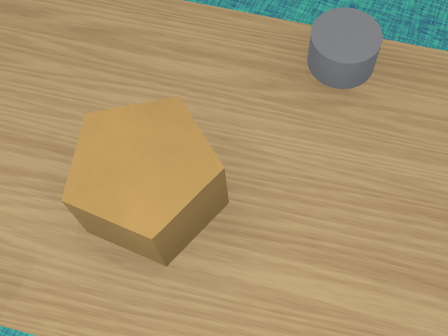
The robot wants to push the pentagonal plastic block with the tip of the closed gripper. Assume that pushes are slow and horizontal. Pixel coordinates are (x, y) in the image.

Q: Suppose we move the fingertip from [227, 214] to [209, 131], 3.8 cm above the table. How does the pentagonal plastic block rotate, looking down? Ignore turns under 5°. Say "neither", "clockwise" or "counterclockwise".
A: counterclockwise
